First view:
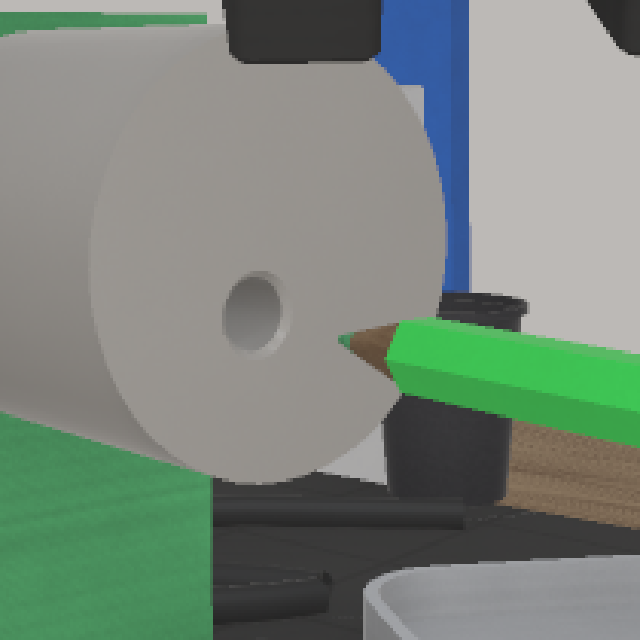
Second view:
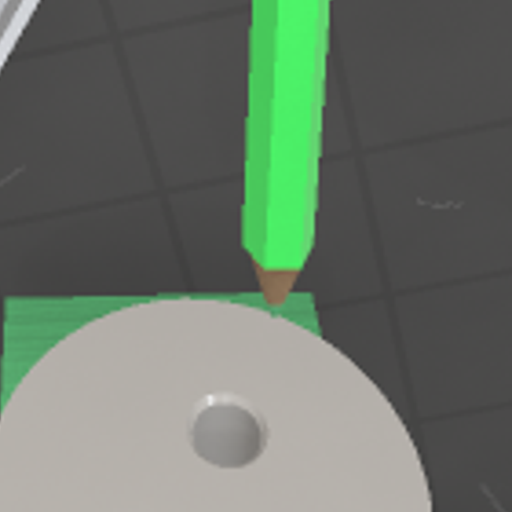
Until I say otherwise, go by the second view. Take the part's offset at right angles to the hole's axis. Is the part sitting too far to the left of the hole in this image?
No
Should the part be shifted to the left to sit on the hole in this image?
Yes
